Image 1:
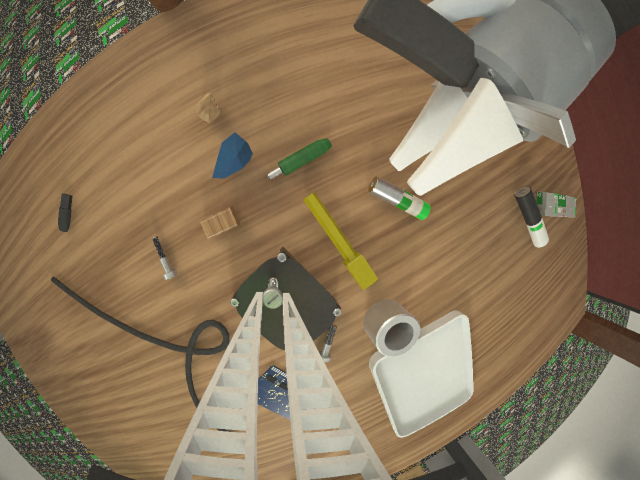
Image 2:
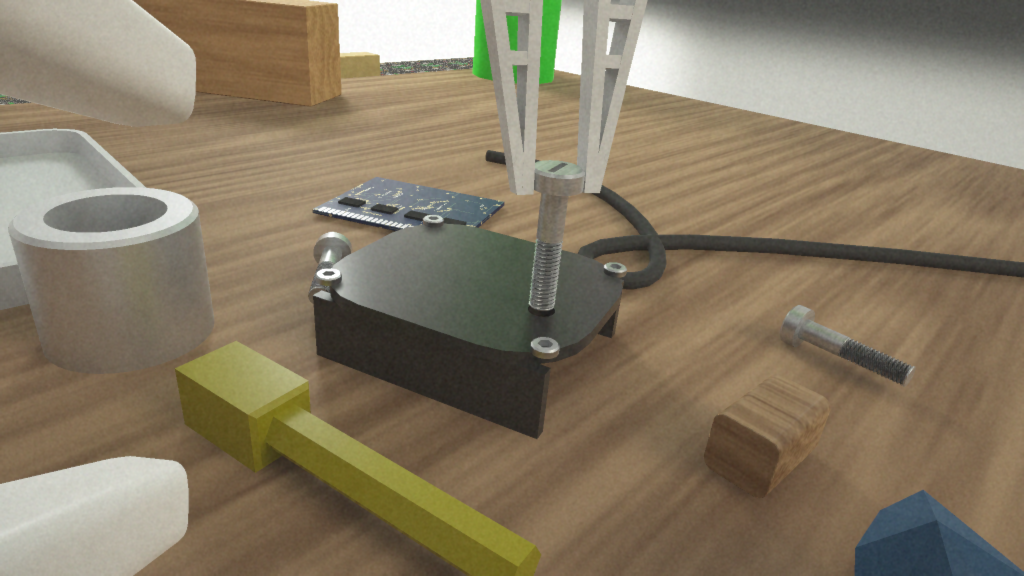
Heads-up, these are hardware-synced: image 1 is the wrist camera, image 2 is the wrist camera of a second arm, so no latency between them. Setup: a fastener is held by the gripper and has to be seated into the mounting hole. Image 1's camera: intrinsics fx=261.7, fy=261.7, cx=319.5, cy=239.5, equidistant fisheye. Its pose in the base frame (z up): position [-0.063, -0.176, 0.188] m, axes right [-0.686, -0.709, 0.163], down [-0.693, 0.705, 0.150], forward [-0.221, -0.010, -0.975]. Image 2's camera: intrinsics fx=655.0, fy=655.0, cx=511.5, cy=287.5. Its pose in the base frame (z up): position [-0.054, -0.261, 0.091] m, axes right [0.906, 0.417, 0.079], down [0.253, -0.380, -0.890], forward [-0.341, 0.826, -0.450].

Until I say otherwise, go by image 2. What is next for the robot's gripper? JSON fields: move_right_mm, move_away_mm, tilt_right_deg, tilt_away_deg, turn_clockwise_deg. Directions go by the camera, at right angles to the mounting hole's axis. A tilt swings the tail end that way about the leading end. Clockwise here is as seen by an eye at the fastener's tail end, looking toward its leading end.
{"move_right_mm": 0.1, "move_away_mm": 0.1, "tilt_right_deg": 0, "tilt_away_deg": 0, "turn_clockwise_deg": 0}
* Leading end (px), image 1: x=273, y=281
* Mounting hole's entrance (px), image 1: x=273, y=281
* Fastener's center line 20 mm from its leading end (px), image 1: x=272, y=291
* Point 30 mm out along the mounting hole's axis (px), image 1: x=272, y=297
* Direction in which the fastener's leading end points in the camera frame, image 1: [-0.16, -0.15, 0.98]
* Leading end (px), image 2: x=541, y=305
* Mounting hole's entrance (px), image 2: x=541, y=309
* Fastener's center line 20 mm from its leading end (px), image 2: x=551, y=223
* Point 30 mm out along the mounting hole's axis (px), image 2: x=555, y=184
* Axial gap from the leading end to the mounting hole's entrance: 1.3 mm
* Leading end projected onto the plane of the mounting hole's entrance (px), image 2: x=541, y=310
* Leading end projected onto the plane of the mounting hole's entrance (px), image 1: x=273, y=281
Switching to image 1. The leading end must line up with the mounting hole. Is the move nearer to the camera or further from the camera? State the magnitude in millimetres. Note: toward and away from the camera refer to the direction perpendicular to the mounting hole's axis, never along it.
0.0 mm
